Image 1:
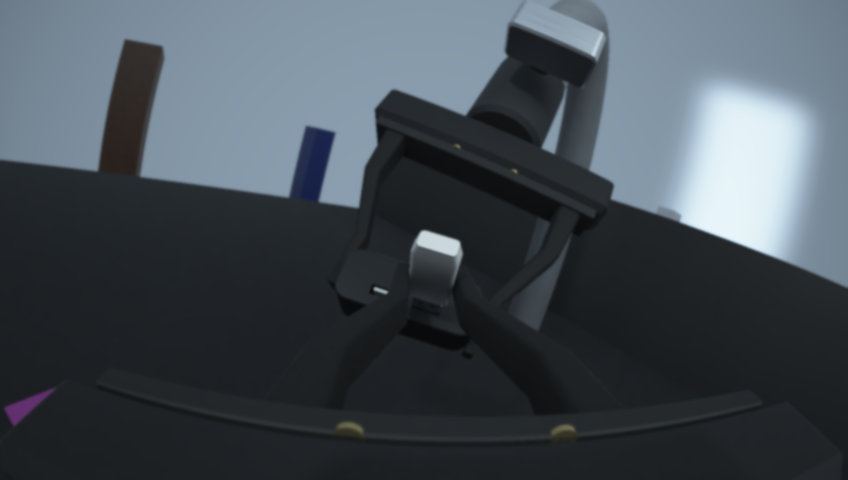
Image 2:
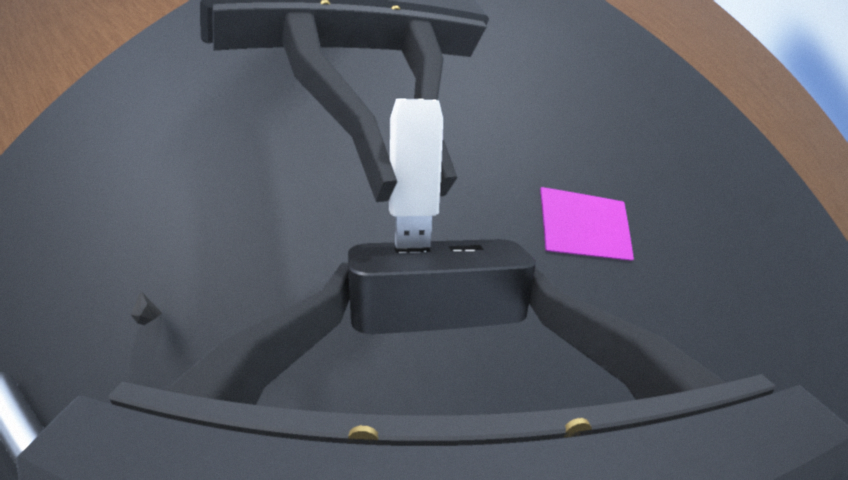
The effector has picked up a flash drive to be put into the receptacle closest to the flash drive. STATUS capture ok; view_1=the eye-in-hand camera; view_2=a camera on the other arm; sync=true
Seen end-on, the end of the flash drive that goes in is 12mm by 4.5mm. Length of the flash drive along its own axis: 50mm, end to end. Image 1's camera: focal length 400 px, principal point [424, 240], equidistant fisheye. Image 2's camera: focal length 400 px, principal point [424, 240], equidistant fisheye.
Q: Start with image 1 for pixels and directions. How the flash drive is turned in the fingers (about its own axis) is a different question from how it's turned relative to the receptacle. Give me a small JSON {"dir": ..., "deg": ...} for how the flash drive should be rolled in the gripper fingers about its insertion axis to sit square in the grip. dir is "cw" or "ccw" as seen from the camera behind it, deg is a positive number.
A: {"dir": "ccw", "deg": 16}
